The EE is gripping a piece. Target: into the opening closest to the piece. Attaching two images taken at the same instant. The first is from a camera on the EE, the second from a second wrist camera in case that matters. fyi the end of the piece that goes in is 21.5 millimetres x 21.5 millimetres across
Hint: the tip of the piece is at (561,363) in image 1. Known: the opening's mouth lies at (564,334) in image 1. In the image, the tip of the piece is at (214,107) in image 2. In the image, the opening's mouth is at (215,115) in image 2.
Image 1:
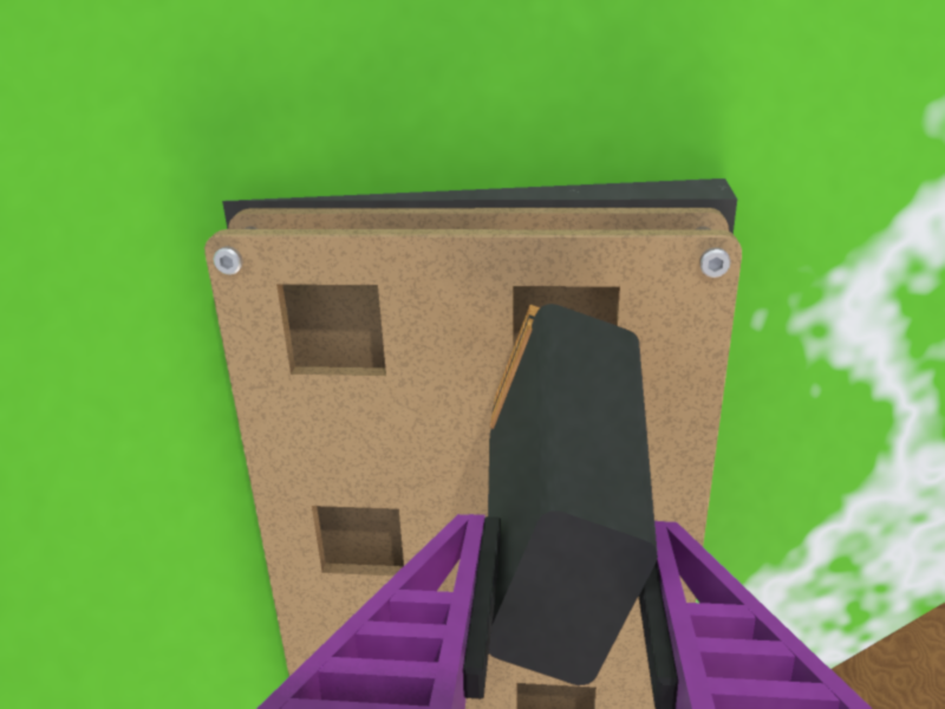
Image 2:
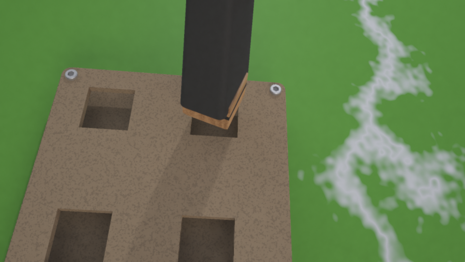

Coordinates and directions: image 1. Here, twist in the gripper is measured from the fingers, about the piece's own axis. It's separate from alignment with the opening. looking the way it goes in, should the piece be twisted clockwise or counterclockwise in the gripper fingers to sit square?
counterclockwise
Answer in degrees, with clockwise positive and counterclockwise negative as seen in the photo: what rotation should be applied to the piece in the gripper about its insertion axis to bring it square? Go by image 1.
-20°
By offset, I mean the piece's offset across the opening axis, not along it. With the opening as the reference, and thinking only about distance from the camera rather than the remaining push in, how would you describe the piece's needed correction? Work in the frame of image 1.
Closer to the camera
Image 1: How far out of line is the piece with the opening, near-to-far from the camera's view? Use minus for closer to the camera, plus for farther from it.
+2 mm
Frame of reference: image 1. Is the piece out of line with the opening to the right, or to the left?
left
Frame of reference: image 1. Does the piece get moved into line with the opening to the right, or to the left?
right
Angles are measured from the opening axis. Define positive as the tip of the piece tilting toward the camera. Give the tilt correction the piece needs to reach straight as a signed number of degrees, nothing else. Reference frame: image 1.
7
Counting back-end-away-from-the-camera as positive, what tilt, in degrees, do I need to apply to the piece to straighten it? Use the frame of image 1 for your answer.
7 degrees
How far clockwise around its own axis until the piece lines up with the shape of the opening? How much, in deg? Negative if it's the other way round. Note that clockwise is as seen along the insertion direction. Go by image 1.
-20
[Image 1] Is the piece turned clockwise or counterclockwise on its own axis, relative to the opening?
Clockwise
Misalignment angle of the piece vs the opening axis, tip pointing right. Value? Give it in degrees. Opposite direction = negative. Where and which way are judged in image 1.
0
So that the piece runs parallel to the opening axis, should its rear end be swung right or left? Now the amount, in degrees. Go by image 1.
0°
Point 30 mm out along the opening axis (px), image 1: (566,405)
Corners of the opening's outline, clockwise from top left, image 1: (512,285), (620,286), (614,380), (513,378)
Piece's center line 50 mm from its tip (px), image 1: (564,485)
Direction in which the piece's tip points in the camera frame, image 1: [0.09, -0.36, 0.93]
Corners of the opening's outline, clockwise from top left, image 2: (193,94), (238,97), (237,137), (189,134)
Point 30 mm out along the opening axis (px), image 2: (217,79)
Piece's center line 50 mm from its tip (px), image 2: (220,20)
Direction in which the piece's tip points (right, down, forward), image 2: [-0.08, 0.55, 0.83]
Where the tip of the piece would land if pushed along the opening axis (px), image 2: (213,118)
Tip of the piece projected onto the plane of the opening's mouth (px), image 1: (561,341)
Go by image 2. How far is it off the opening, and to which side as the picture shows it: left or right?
1 mm to the left
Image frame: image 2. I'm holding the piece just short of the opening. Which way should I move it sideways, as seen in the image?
Right.
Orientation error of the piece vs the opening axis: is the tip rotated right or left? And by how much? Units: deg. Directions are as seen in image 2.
0°
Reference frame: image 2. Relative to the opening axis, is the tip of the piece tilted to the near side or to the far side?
Near side
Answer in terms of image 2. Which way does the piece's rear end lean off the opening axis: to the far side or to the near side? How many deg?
Far side, 7°
